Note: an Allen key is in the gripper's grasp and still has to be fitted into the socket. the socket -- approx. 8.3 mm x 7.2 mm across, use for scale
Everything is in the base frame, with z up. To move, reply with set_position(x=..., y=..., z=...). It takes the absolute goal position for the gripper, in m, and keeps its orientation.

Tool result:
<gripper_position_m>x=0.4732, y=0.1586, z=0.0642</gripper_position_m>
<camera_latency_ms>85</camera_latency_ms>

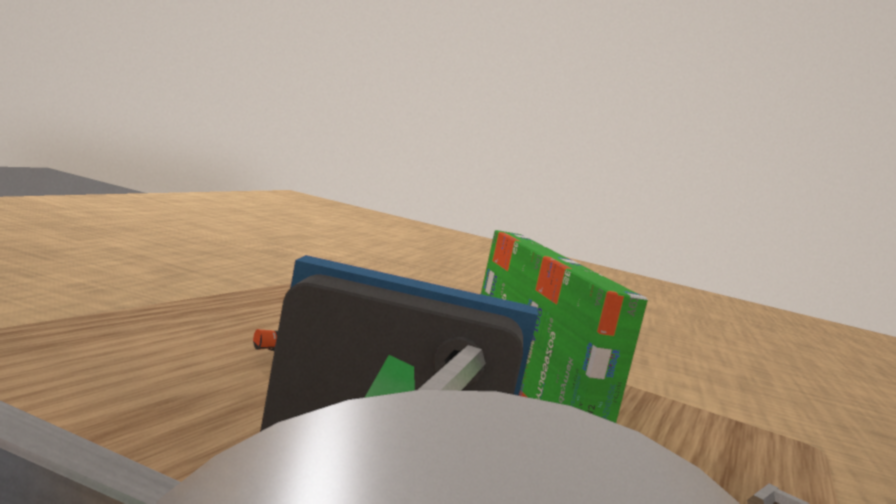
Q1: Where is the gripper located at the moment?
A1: x=0.4732, y=0.1586, z=0.0642
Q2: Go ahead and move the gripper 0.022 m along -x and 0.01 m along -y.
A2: set_position(x=0.4512, y=0.1486, z=0.0642)
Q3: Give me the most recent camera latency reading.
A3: 85 ms
